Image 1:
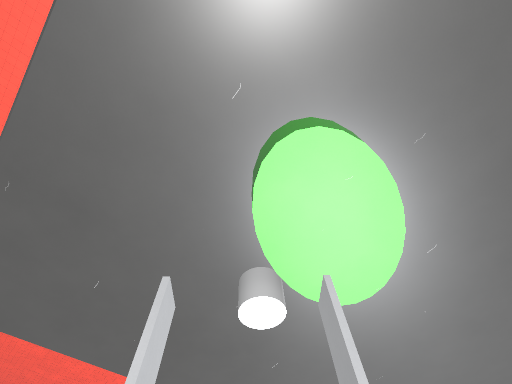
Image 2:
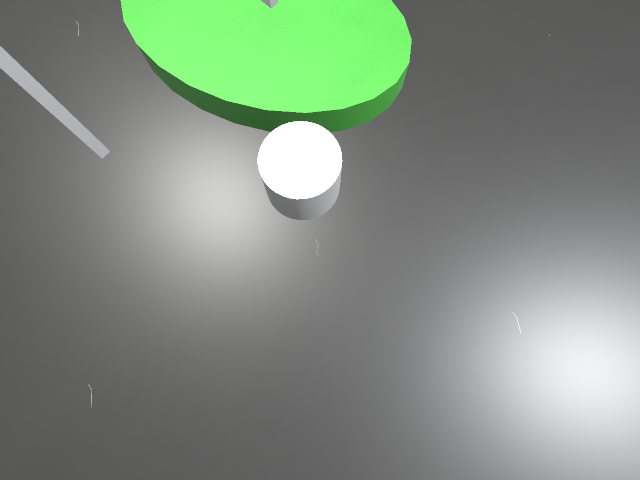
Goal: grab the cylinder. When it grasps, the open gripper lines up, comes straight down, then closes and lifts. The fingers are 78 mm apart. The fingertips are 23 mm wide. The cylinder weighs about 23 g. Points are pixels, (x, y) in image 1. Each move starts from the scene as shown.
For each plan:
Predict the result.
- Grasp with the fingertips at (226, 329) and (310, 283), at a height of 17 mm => A finger hits the oval block on the way in.
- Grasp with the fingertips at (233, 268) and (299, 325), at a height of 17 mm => It's held firmly, and lifts cleanly.
